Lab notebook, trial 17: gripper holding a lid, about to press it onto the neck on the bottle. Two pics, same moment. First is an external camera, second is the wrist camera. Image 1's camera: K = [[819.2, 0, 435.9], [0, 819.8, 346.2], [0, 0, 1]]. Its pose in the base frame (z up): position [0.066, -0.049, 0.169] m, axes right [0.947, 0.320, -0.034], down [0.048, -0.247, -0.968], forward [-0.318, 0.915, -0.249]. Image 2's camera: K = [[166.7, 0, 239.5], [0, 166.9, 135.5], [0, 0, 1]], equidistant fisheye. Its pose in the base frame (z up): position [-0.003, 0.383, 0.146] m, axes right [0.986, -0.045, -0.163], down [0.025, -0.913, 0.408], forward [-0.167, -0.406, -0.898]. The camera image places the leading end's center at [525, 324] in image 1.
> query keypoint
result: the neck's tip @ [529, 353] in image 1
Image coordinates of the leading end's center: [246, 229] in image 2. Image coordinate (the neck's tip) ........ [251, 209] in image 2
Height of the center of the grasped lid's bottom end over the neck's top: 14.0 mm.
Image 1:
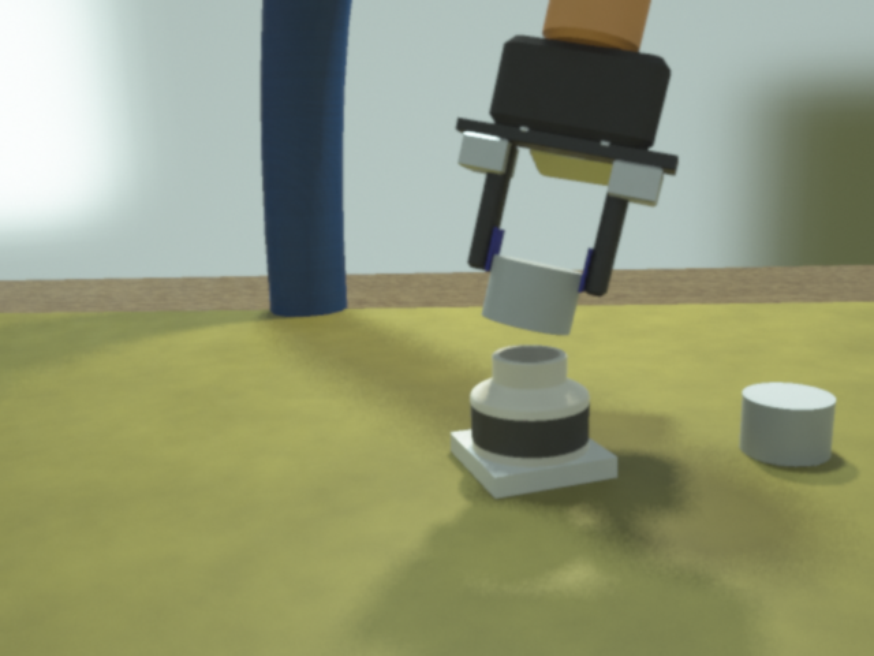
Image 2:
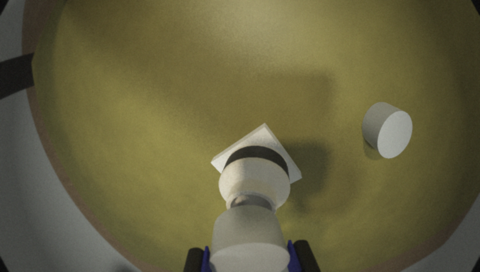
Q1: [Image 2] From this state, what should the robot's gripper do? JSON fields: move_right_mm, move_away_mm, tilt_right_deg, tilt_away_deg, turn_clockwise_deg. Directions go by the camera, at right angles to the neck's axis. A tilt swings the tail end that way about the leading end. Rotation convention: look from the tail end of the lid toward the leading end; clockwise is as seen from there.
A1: {"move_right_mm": 0.6, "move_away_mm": -3.3, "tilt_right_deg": -10, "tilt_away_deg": 11, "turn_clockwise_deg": 0}
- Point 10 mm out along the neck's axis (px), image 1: [529, 332]
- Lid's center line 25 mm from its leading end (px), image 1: [538, 268]
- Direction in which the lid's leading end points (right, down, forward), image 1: [-0.21, 0.97, 0.16]
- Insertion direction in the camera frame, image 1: [0.03, 0.97, 0.25]
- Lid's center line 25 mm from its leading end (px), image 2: [249, 262]
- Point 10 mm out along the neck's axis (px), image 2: [249, 221]
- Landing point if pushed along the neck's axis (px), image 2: [249, 212]
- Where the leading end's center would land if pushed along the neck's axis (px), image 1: [525, 355]
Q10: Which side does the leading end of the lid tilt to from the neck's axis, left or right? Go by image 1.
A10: Left
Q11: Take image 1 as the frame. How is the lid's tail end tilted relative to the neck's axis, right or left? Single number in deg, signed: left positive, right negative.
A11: -13.2
